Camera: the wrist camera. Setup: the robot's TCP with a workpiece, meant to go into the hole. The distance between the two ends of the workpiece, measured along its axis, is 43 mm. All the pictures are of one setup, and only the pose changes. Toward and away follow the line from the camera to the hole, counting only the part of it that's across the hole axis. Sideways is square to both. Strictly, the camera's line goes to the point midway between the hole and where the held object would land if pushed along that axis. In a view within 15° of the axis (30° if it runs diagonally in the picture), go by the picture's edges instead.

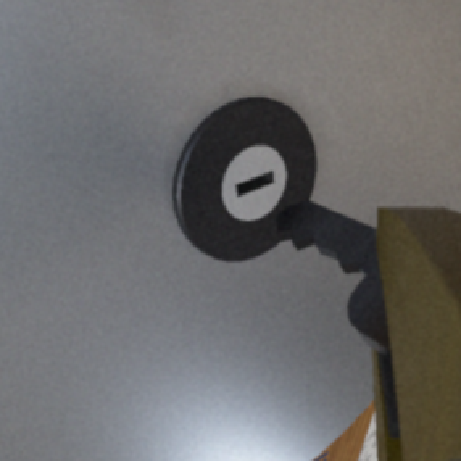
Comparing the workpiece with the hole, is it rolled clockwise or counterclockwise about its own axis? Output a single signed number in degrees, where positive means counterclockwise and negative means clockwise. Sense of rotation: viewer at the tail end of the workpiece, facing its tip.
25

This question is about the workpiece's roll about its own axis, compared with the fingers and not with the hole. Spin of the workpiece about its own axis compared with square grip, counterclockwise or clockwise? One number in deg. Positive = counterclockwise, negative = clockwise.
28

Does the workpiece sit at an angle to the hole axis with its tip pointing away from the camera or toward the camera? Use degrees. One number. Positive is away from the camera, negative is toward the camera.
2

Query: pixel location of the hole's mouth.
[255, 183]

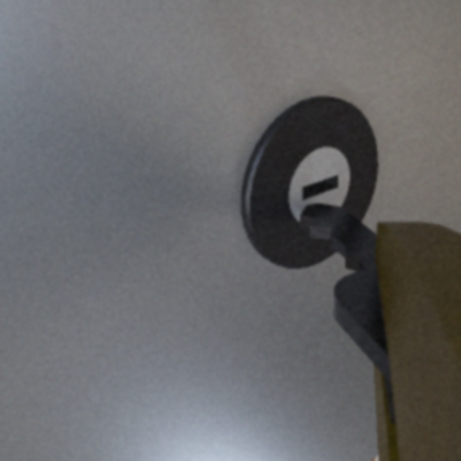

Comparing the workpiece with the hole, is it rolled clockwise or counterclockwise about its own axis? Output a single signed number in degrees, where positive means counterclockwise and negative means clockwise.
-1

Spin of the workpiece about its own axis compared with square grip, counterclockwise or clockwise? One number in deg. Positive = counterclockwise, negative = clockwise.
-1

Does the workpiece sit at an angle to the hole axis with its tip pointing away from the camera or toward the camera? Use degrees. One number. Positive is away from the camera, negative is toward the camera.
12

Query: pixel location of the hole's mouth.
[320, 187]

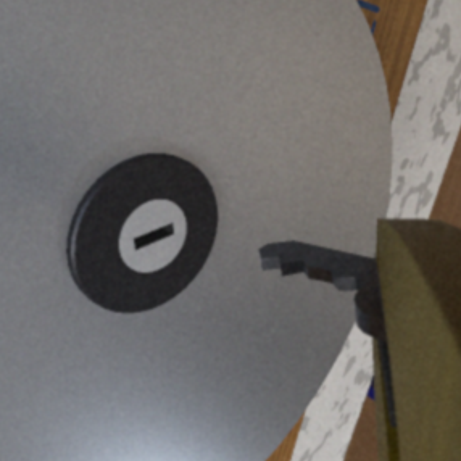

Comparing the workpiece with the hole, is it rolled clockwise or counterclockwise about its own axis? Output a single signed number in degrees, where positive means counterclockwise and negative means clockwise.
-1

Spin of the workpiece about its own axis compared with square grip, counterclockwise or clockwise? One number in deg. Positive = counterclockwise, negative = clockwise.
-1

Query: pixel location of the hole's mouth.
[154, 236]

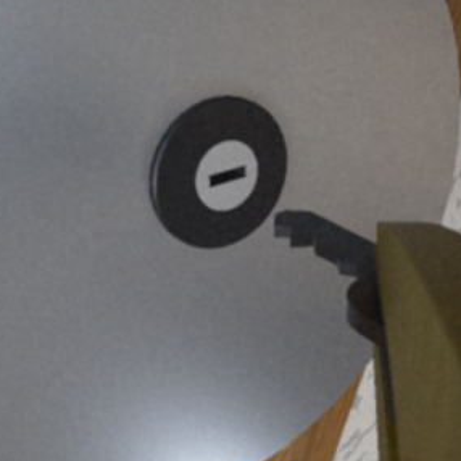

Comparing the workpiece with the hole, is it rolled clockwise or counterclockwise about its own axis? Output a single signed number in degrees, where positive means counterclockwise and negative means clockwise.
0

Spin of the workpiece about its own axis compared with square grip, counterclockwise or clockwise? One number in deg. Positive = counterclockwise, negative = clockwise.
0

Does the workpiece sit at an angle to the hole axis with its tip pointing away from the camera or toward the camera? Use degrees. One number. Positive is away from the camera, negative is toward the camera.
-1

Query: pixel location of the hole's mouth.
[228, 176]

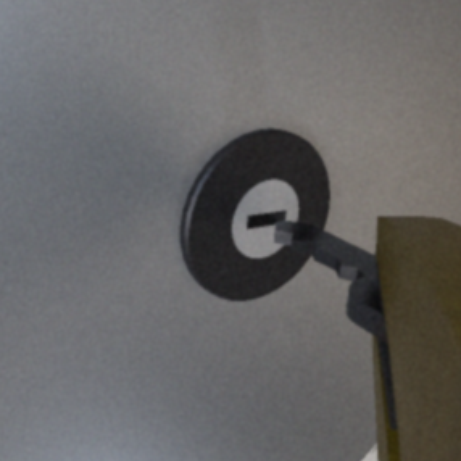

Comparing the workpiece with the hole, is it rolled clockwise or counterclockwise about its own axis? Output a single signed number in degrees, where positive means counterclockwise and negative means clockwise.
0

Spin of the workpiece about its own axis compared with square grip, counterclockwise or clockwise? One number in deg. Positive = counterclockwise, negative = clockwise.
-11

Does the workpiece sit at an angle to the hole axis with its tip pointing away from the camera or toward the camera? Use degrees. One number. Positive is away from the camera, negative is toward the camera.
0

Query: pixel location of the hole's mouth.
[267, 219]

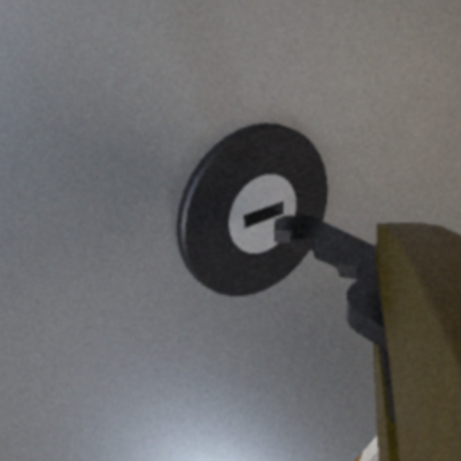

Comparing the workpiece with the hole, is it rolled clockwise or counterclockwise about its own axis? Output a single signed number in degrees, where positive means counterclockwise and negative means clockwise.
0

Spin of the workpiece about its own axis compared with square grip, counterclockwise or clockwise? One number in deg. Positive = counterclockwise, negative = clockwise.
0

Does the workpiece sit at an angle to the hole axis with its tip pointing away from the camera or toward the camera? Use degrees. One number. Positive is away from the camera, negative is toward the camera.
0

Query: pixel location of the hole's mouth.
[264, 214]

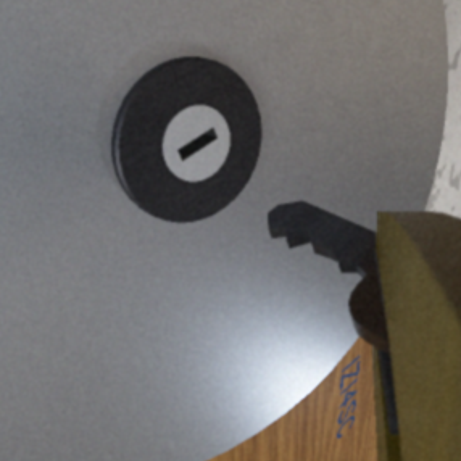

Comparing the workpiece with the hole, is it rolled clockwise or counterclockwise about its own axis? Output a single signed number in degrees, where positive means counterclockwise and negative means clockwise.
1

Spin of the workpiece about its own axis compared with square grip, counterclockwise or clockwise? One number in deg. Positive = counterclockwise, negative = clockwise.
19

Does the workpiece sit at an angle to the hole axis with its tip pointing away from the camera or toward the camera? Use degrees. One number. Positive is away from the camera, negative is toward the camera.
-2

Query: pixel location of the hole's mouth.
[198, 143]

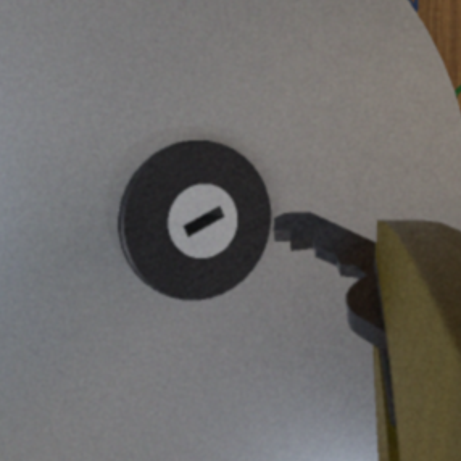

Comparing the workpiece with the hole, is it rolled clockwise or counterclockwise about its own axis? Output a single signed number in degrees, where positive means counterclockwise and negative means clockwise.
-6

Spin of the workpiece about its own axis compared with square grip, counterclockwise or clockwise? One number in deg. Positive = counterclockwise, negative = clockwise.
5

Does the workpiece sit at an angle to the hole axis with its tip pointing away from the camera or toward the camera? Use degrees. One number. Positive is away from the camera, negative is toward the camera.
-9

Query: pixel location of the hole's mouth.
[204, 221]
